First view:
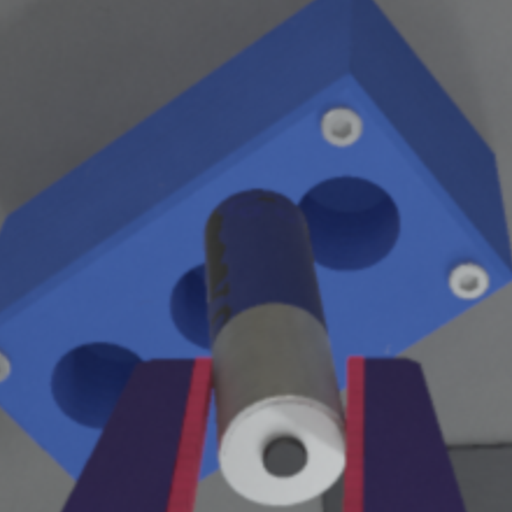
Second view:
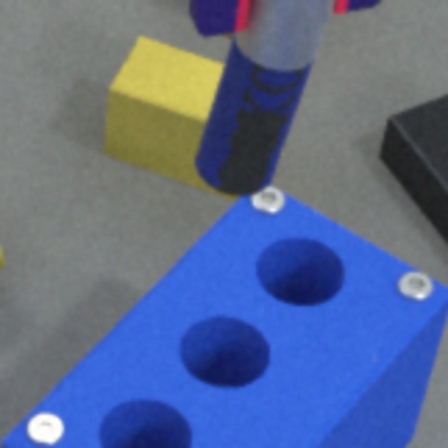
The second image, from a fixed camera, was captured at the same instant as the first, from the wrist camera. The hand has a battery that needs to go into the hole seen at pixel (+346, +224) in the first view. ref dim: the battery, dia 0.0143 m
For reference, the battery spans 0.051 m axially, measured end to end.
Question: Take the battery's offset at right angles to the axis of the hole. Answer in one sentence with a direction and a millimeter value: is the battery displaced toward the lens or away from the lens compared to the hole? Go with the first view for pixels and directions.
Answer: It is displaced 8 mm toward the lens.
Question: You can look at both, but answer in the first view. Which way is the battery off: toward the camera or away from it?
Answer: Toward the camera, 8 mm.
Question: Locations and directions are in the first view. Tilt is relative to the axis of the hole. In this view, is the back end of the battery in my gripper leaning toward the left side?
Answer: No
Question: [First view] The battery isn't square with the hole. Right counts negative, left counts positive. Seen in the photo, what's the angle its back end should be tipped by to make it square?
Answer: 7°
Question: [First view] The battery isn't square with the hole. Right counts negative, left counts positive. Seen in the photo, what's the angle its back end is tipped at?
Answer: -7°
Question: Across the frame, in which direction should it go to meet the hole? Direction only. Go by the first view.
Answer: right
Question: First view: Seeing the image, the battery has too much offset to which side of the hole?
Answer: The left
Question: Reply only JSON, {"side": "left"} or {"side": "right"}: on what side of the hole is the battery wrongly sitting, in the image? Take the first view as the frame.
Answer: {"side": "left"}
